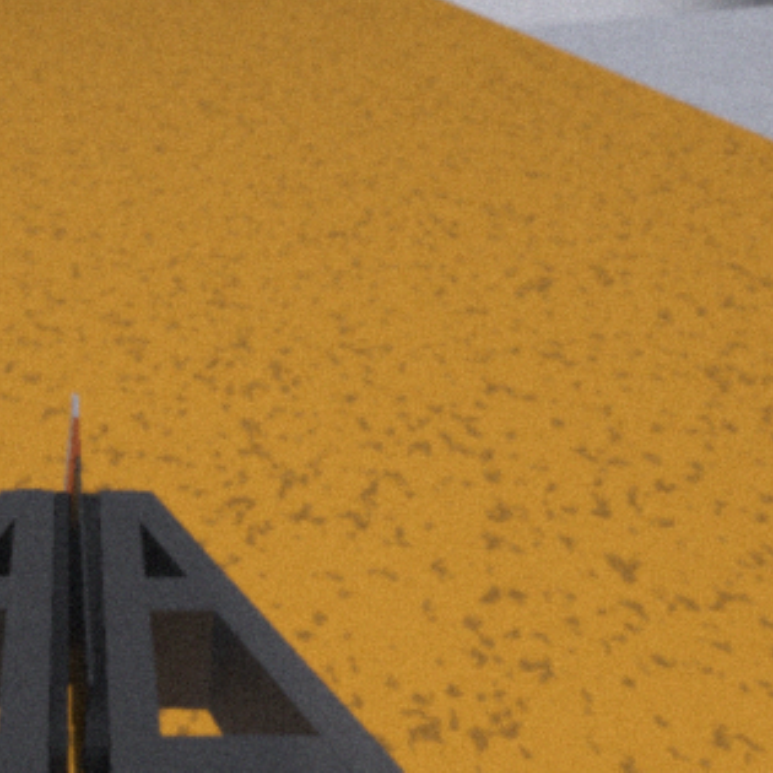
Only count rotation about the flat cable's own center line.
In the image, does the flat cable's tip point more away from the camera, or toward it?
away

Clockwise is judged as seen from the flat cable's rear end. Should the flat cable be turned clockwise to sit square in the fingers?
no
